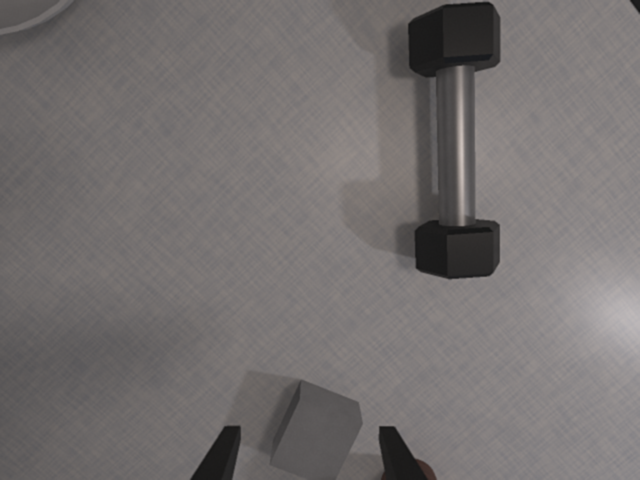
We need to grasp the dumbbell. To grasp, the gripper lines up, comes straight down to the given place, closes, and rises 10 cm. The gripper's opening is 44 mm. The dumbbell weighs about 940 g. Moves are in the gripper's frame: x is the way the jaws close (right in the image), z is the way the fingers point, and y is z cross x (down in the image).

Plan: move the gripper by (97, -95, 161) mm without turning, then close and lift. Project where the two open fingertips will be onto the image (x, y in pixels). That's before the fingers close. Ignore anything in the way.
(428, 148) and (495, 149)

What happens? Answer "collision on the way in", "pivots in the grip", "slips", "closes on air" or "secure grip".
slips

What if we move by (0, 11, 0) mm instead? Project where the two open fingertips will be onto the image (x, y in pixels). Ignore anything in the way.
(241, 462) and (377, 463)

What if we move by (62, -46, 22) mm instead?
(425, 275) and (549, 276)

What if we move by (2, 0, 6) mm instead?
(249, 420) and (381, 420)

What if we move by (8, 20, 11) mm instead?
(269, 466) and (394, 466)
